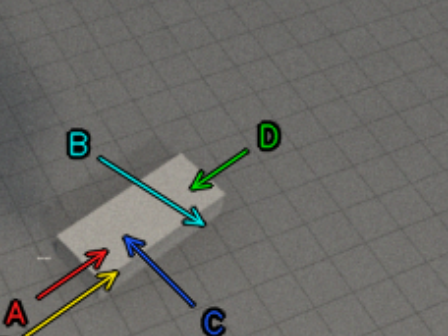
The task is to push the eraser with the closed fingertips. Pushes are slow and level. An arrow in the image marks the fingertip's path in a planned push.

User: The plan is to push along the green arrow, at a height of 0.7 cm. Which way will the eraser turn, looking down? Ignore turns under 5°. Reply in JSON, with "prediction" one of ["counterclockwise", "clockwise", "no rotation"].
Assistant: {"prediction": "no rotation"}
